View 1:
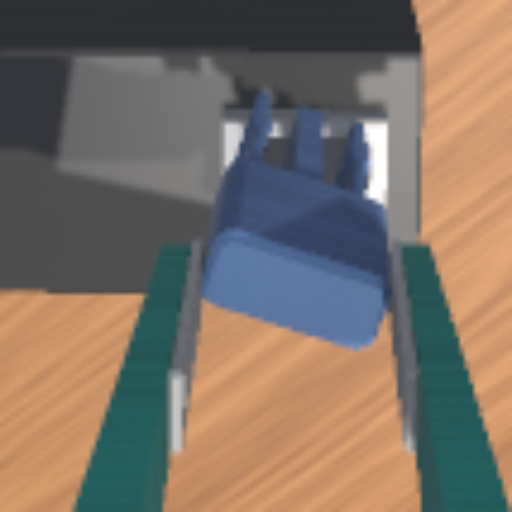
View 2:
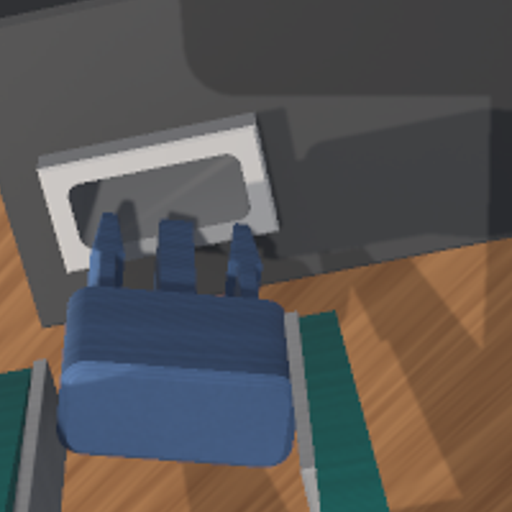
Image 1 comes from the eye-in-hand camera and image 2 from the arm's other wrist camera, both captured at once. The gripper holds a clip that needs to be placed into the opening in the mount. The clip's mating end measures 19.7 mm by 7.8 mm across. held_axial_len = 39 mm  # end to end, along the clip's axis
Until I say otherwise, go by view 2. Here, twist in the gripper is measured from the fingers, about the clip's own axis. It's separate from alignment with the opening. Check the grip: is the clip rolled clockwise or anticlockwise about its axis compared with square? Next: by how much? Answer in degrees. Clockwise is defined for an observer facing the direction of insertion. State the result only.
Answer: 18° clockwise

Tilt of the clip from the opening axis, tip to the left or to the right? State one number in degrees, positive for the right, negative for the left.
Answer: -1

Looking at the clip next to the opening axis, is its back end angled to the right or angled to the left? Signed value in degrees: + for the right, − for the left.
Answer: 1

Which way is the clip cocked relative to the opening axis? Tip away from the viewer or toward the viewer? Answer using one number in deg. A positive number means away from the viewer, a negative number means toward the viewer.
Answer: 3

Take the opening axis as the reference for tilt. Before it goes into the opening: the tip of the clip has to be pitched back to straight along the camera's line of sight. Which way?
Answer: Toward the lens

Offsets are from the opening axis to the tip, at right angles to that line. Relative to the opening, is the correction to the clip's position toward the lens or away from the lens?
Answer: Toward the lens

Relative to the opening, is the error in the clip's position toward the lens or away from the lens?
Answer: Away from the lens

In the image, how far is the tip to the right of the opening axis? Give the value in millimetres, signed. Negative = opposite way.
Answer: 1.6

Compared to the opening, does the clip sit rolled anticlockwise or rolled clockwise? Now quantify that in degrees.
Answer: 18° clockwise

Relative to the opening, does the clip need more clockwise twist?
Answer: No.
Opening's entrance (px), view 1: (305, 165)
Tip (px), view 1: (304, 128)
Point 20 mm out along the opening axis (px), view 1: (304, 238)
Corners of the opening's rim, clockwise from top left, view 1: (240, 137), (370, 138), (369, 192), (239, 191)
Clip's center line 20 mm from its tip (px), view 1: (299, 204)
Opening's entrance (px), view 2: (159, 202)
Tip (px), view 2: (173, 247)
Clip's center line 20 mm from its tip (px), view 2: (175, 328)
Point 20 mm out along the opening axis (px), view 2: (158, 287)
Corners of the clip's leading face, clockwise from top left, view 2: (101, 212), (250, 224), (242, 282), (96, 270)
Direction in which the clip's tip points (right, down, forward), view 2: [-0.01, -0.43, 0.90]
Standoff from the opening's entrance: 0.3 mm
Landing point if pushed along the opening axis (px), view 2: (173, 246)
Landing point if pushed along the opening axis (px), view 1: (304, 127)
